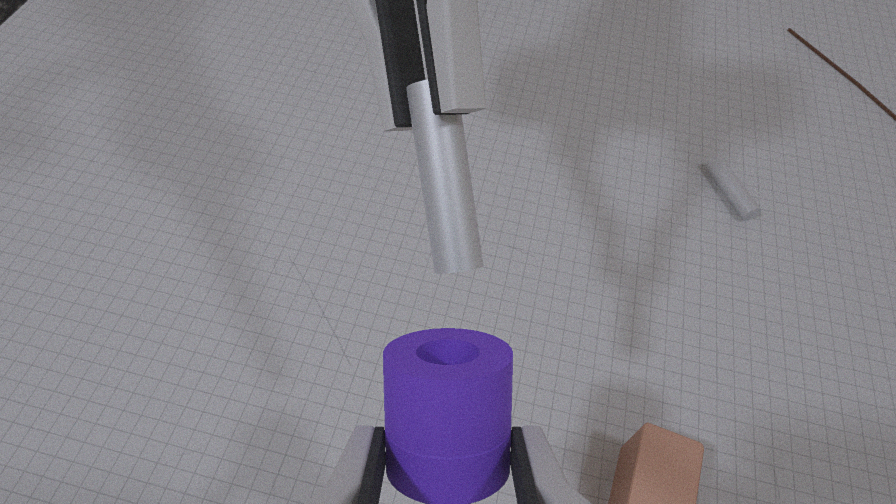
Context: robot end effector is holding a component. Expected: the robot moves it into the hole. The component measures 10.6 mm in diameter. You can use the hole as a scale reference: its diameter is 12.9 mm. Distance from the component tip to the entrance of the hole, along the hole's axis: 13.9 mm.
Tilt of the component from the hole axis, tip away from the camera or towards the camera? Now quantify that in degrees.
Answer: towards, 9°

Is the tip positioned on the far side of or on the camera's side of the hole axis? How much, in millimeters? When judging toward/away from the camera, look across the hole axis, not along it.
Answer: far side, 12 mm

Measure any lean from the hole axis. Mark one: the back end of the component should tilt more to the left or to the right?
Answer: right

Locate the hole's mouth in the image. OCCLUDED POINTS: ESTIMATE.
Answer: (448, 351)

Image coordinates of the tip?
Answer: (459, 269)

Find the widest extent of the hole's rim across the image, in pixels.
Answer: 64 px

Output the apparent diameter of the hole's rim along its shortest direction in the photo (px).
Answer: 26 px

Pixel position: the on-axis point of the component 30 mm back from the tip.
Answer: (438, 128)

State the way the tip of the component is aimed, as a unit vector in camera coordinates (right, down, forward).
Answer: [0.15, 0.99, 0.08]

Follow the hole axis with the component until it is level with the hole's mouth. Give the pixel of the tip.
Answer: (458, 330)

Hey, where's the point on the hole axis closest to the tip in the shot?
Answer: (448, 284)
